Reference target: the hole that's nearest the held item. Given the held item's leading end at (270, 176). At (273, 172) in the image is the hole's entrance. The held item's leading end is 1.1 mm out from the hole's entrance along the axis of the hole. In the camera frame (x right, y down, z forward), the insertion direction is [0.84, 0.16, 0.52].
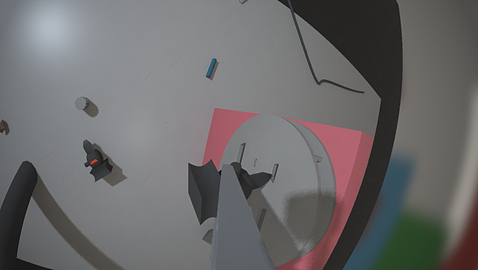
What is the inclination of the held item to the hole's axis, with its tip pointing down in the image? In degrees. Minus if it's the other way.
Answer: -15
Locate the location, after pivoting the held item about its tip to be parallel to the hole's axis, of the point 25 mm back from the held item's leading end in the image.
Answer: (243, 175)
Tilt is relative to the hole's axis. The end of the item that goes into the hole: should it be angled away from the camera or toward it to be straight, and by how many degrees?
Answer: Away from the camera, 7°
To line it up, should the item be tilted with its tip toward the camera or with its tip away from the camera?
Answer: Tilt it 7° with its tip away from the camera.
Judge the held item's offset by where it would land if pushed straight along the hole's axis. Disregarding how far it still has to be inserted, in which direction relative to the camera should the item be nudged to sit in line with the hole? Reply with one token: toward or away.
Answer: toward
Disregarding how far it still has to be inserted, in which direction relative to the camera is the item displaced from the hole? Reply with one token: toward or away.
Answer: away
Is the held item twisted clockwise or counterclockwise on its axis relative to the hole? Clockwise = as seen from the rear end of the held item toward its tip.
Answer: Clockwise
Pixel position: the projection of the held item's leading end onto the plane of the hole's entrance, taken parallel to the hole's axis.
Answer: (271, 176)
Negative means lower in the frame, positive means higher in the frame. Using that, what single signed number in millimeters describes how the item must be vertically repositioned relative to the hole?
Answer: +3 mm
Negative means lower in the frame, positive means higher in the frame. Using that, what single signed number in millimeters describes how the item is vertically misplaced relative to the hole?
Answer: -3 mm
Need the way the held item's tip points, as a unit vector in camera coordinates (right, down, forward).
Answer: [0.89, -0.11, 0.45]
